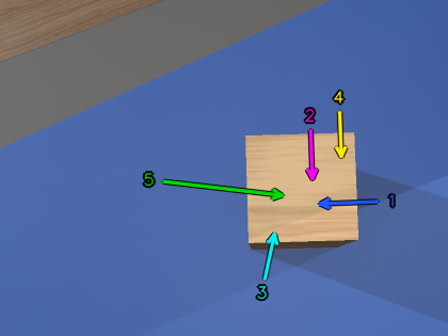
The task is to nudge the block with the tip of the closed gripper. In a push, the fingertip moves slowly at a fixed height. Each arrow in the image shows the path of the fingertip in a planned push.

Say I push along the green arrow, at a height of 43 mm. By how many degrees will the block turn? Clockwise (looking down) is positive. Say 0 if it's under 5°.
0
